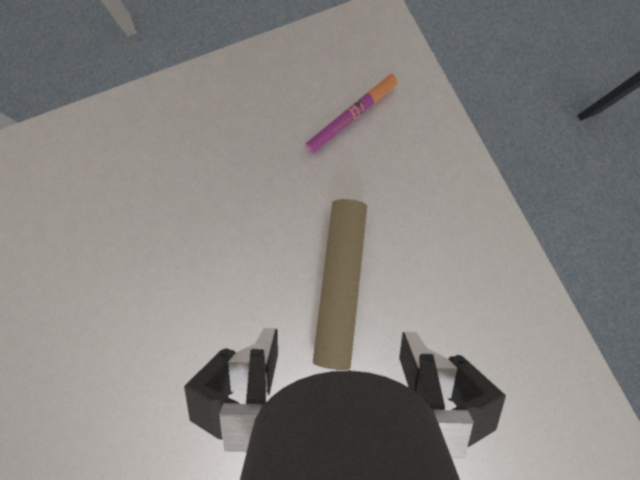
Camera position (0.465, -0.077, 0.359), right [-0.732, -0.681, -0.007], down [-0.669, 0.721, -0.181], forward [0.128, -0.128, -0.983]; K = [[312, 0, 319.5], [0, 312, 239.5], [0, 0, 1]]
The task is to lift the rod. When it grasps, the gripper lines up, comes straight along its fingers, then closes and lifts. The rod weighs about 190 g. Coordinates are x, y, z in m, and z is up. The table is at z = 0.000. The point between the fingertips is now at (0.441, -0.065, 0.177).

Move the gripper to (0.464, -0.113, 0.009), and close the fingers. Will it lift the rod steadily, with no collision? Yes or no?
Yes
